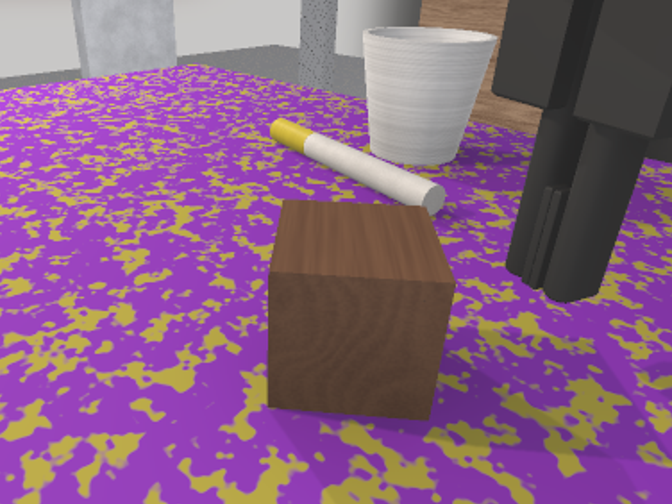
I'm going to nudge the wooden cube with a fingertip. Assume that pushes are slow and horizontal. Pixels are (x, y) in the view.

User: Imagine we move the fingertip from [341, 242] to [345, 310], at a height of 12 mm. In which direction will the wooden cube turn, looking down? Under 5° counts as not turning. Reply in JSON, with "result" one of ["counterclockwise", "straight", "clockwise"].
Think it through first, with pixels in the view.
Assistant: In the view, it goes mostly down.
The center of mass is at [350, 301]. Projected to the push's height, it's at [347, 329].
The push's line passes through the center of mass.
Pushing down, through the center of mass, slides it with almost no turn.
Answer: {"result": "straight"}
